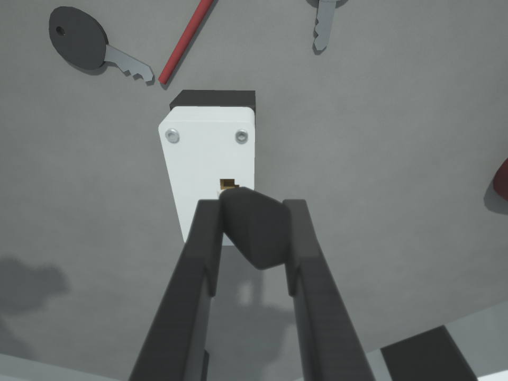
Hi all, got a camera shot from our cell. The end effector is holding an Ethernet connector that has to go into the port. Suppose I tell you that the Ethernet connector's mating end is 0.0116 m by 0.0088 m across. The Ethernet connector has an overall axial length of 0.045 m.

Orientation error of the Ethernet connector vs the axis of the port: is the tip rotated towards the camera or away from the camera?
away
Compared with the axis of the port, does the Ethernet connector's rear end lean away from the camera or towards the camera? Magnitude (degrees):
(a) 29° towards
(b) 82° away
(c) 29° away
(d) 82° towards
a
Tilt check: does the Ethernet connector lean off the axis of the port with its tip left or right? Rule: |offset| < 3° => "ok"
left
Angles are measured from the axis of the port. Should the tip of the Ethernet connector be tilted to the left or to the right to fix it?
The tip should be tilted to the right.
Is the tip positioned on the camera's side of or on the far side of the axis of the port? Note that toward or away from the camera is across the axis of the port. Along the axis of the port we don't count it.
camera's side
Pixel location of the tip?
(225, 202)
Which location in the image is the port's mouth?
(227, 189)
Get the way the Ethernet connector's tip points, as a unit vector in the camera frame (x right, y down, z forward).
[-0.39, -0.17, 0.91]
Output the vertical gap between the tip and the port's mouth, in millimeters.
13 mm
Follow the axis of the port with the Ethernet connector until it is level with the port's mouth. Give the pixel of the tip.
(227, 185)
